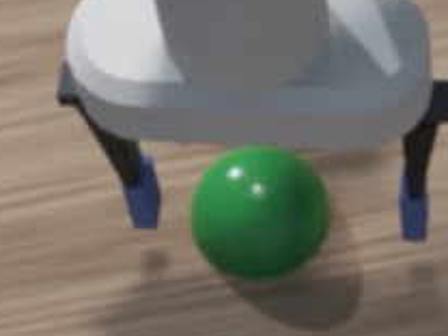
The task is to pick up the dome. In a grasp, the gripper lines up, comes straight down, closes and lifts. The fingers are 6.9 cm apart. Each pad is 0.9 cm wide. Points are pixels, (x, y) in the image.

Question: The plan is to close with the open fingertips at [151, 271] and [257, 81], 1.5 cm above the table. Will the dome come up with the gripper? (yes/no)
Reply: no
